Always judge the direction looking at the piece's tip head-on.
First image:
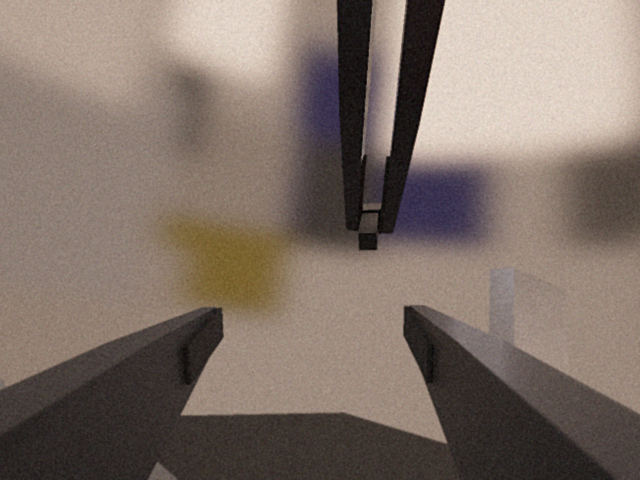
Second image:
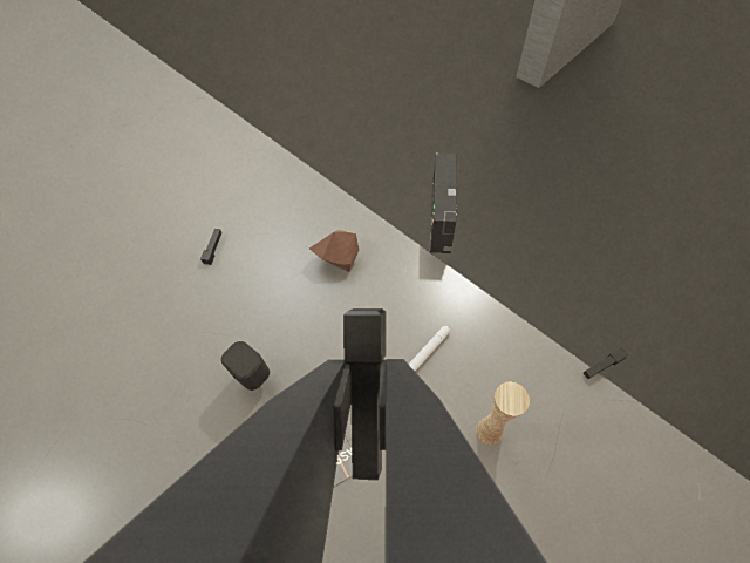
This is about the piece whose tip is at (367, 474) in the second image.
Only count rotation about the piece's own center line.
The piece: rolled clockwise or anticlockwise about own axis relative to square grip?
Anticlockwise
